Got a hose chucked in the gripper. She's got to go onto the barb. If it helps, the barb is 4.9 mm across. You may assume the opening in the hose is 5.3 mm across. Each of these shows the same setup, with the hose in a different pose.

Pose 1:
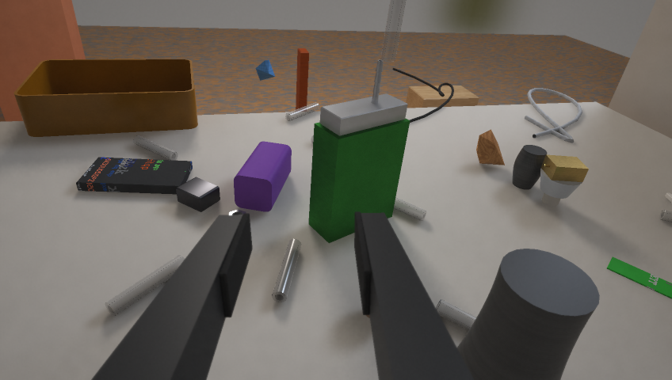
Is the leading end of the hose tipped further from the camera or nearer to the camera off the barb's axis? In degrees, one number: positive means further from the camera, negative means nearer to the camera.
1
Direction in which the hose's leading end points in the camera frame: [-0.10, 0.82, 0.56]
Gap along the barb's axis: 2.4 mm

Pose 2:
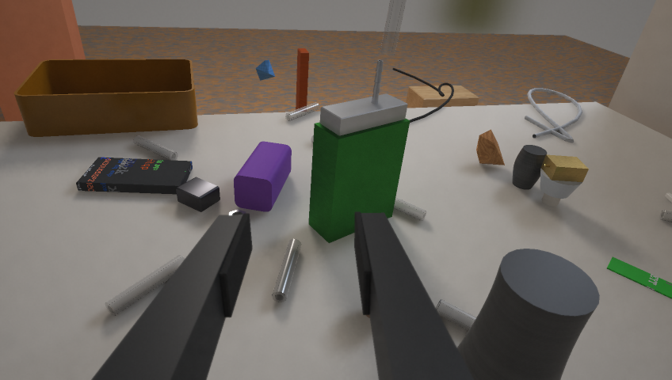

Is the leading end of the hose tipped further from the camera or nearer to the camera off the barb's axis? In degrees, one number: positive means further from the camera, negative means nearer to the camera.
5
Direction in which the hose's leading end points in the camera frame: [-0.13, 0.78, 0.61]
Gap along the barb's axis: 7.3 mm

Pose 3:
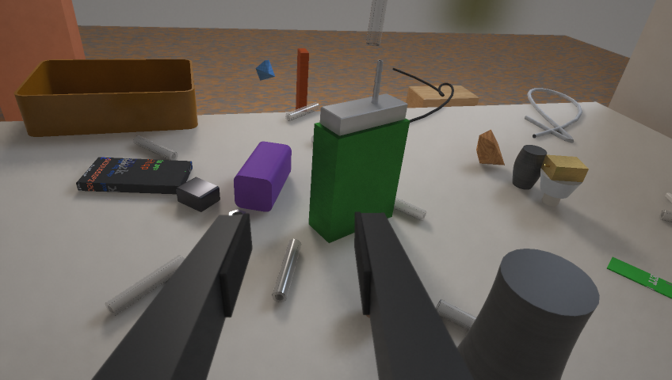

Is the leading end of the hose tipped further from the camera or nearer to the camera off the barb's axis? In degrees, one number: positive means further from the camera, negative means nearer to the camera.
-2
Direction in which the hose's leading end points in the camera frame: [-0.12, 0.85, 0.51]
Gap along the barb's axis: 8.5 mm

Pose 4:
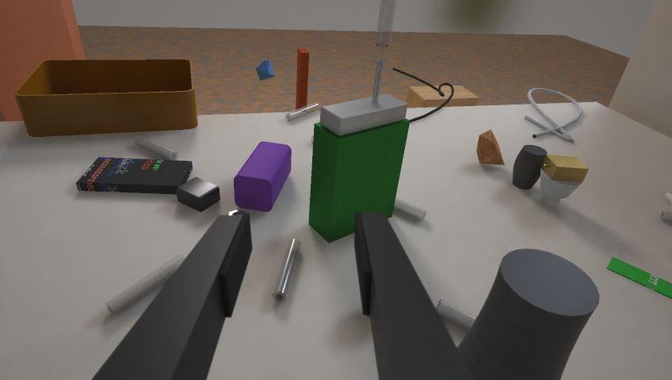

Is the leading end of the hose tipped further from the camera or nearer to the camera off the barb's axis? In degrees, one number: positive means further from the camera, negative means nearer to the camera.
0
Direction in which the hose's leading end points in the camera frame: [-0.08, 0.84, 0.54]
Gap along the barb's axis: 10.0 mm

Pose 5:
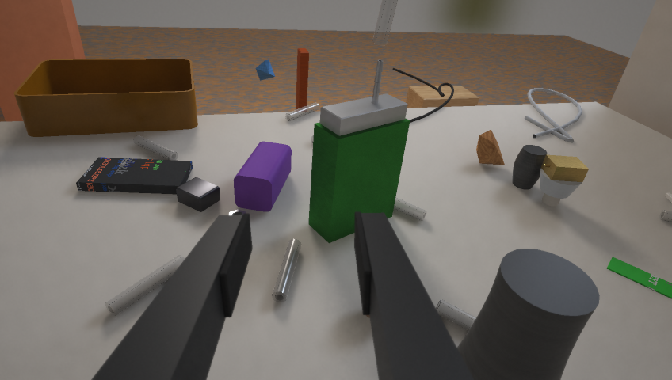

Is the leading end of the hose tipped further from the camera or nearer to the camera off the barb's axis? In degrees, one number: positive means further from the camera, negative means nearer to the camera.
5
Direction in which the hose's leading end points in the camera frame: [-0.18, 0.77, 0.62]
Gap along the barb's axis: 11.3 mm

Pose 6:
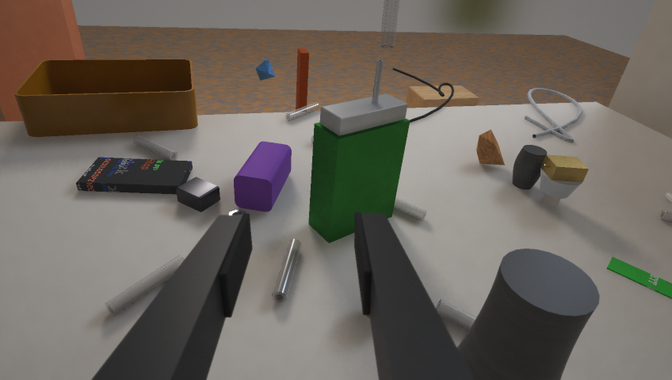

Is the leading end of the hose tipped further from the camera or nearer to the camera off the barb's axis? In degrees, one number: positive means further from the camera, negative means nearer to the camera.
-4
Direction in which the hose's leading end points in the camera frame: [-0.06, 0.87, 0.48]
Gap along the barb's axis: 10.2 mm

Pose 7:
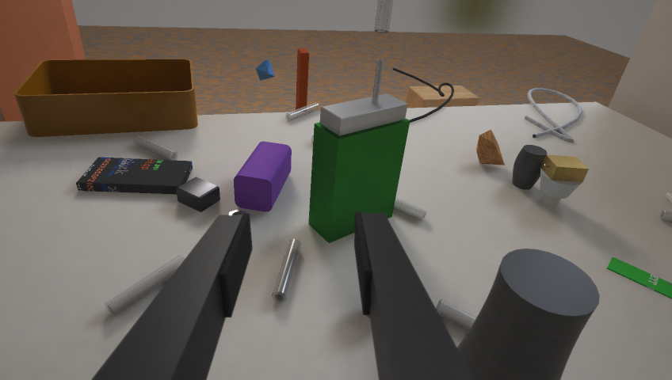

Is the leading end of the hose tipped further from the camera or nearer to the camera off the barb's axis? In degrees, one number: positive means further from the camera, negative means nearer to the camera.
0
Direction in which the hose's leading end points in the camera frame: [-0.09, 0.83, 0.54]
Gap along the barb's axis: 19.2 mm

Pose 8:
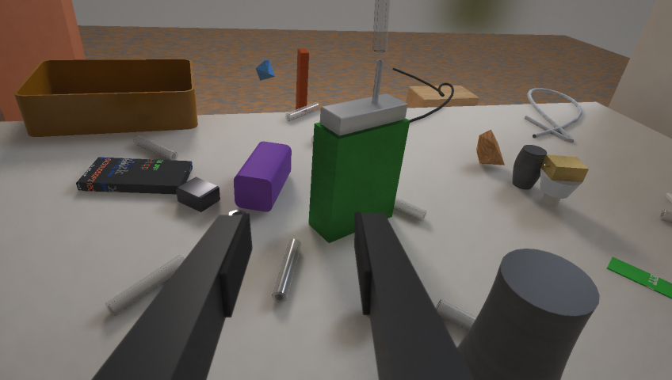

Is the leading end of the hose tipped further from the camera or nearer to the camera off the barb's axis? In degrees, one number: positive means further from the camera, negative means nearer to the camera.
-4
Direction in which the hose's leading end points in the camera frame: [-0.02, 0.88, 0.47]
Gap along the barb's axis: 5.5 mm
